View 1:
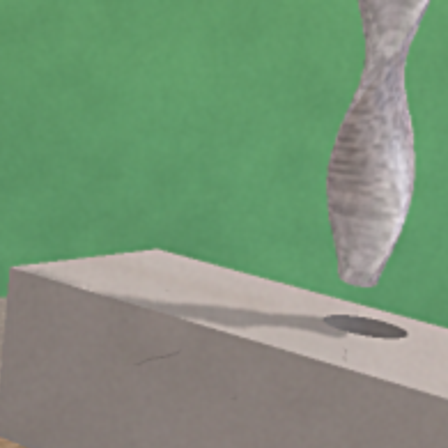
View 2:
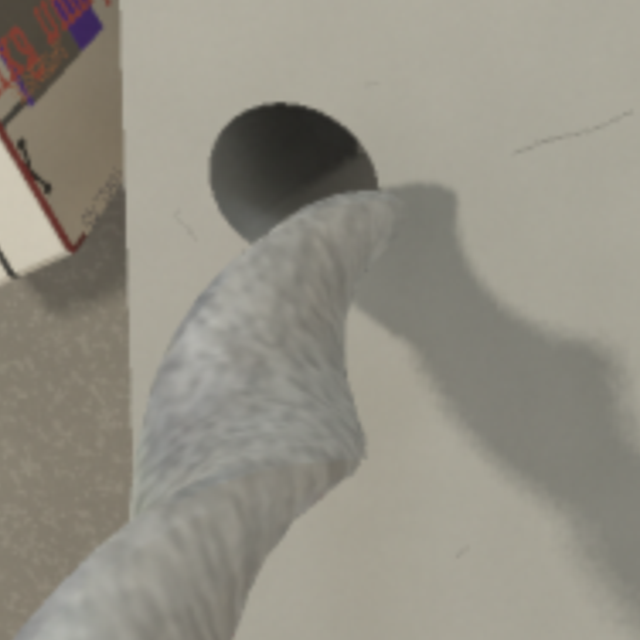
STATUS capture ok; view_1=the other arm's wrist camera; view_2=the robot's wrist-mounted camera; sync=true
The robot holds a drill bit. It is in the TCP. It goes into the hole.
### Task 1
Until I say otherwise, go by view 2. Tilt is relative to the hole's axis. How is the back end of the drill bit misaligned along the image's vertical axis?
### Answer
Tilted down
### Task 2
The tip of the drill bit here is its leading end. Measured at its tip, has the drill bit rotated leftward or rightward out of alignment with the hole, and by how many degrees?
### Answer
Leftward, 2°
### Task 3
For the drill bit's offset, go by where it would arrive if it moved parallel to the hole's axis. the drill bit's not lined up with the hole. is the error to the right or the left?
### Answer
to the right
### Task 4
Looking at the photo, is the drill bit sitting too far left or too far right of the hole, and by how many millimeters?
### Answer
Too far right, 4.6 mm
